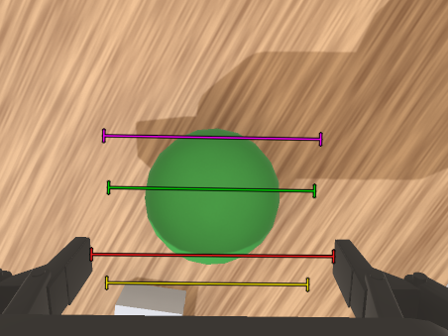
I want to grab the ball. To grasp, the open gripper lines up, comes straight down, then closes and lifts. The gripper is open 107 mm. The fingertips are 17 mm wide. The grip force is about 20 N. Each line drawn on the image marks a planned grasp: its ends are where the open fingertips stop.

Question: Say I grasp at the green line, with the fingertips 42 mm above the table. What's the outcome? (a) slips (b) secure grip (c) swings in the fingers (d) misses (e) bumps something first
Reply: b
